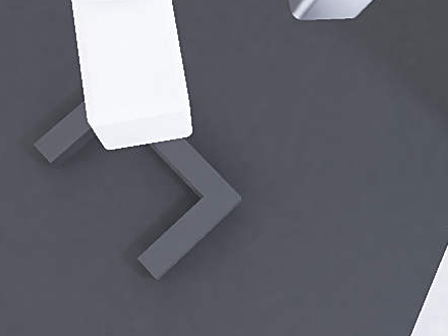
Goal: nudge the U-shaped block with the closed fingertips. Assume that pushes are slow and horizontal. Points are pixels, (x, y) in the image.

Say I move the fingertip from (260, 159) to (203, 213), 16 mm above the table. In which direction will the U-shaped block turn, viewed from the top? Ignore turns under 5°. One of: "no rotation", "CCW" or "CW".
CW
